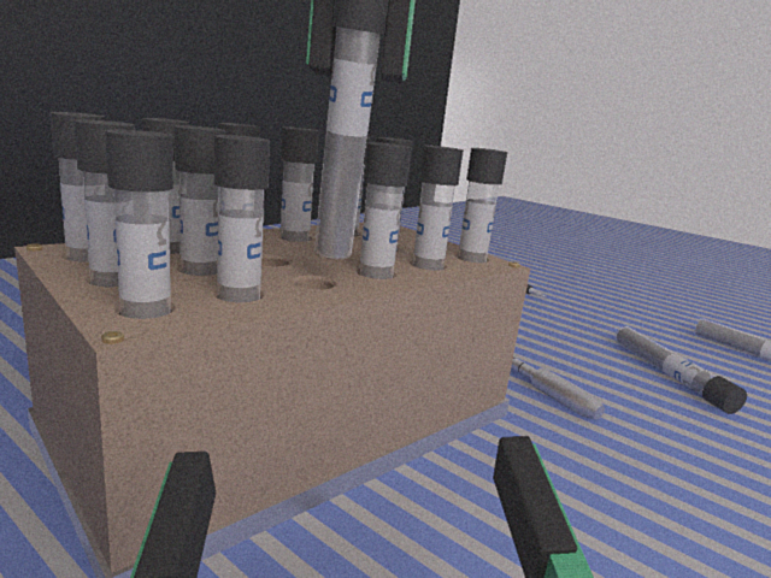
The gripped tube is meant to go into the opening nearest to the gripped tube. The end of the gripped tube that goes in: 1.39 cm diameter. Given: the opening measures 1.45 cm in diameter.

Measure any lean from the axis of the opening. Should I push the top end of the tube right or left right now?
Left

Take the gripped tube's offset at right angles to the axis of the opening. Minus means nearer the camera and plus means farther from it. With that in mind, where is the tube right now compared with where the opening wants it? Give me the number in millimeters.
+5.4 mm

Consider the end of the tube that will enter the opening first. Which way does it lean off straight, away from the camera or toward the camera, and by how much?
Away from the camera, 7°

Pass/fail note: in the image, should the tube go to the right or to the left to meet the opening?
To the left
